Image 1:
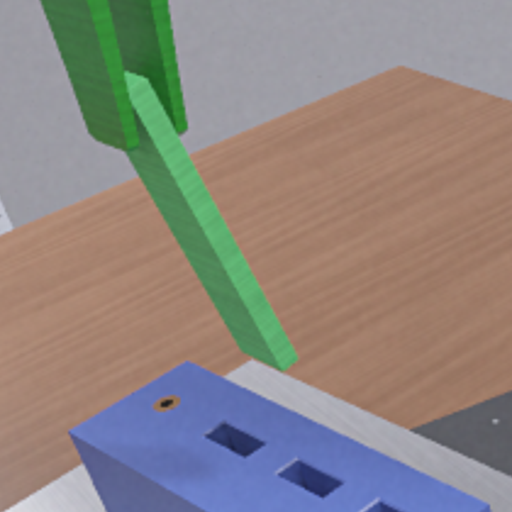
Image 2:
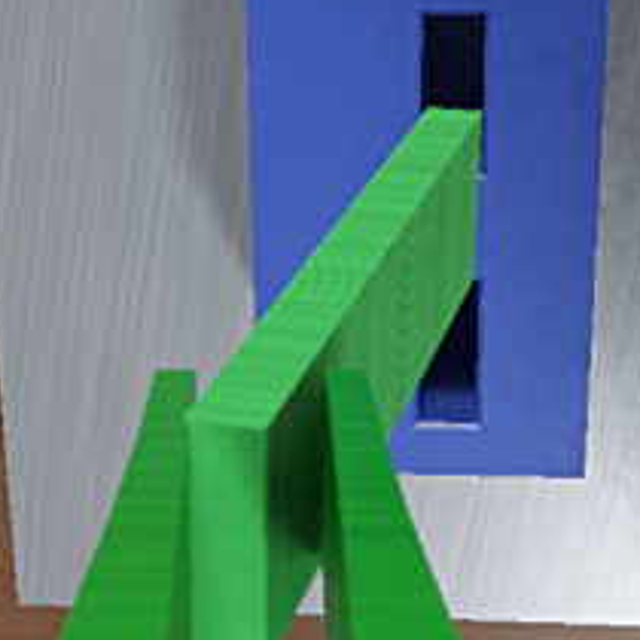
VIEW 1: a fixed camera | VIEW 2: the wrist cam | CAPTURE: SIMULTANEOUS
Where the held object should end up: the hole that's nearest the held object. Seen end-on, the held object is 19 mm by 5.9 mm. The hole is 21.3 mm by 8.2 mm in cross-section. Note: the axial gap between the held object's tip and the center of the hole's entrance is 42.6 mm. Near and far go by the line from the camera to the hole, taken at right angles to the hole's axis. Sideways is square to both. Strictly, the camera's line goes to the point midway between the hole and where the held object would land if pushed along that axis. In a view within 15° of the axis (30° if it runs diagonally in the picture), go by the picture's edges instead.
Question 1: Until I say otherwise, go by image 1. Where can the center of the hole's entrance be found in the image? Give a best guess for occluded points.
(309, 477)
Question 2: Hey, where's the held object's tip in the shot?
(270, 355)
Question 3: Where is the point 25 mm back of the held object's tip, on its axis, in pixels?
(229, 284)
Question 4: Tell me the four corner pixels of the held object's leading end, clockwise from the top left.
(241, 352), (257, 339), (299, 359), (283, 372)
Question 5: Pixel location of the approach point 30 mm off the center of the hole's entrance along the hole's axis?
(281, 393)
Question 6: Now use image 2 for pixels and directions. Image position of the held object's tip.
(451, 194)
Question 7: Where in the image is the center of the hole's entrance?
(452, 96)
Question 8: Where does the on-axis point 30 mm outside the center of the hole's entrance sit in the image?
(450, 160)
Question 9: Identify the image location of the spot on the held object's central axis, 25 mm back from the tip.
(404, 268)
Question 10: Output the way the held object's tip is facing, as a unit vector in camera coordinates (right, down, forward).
[0.29, -0.38, 0.87]
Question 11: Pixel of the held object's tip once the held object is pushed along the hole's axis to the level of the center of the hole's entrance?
(454, 98)
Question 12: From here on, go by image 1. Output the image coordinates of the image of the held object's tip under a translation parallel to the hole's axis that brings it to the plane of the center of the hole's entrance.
(311, 477)
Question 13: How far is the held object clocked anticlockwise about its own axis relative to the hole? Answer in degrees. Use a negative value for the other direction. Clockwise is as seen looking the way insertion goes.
-2
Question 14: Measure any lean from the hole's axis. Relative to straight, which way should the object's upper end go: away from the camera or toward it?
Its upper end should go away from the camera.
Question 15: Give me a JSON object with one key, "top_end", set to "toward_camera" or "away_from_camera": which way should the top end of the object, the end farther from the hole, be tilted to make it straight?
{"top_end": "away_from_camera"}
